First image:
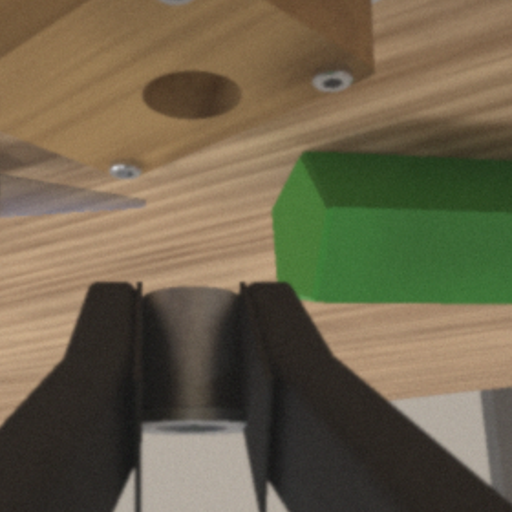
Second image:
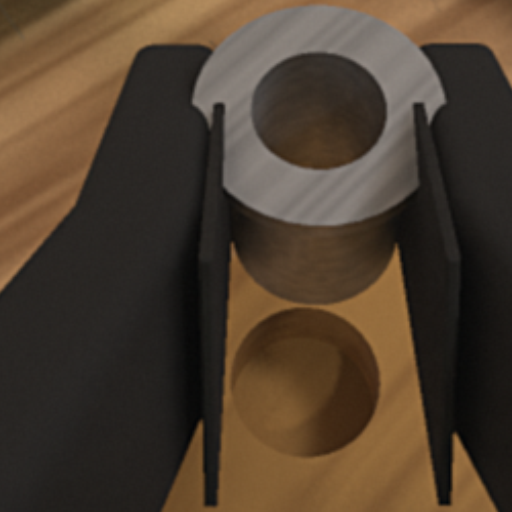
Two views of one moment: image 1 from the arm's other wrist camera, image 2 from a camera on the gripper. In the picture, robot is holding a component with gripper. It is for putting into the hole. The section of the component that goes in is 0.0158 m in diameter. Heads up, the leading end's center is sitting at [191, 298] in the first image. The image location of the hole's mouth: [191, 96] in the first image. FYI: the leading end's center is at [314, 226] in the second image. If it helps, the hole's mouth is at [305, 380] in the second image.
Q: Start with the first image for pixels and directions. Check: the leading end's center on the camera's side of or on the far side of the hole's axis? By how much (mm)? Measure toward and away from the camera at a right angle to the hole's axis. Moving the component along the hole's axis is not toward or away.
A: far side, 3 mm
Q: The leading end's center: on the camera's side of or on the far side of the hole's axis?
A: far side
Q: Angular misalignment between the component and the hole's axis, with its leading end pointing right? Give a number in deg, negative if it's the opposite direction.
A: -1
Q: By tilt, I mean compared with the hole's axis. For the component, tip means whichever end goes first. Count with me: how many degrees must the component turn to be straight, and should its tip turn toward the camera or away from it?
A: 3 degrees, away from the camera.
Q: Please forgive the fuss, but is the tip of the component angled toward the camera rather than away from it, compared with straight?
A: Yes
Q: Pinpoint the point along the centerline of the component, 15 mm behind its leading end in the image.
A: [192, 390]
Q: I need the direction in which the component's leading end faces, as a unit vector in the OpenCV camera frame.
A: [0.00, -0.98, 0.22]
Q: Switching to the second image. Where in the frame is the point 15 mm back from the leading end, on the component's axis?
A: [317, 146]
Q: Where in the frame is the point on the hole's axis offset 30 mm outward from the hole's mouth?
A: [317, 277]
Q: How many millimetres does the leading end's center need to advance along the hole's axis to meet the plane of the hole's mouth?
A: 34 mm
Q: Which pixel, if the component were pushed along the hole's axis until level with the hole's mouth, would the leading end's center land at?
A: [301, 351]
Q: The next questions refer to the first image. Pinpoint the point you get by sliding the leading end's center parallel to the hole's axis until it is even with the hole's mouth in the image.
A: [193, 105]
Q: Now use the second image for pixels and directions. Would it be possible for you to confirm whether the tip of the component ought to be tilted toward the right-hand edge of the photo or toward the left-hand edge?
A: It ought to be tilted toward the left-hand edge.
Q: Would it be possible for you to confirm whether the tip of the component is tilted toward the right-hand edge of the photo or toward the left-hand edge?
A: It is tilted toward the right-hand edge.
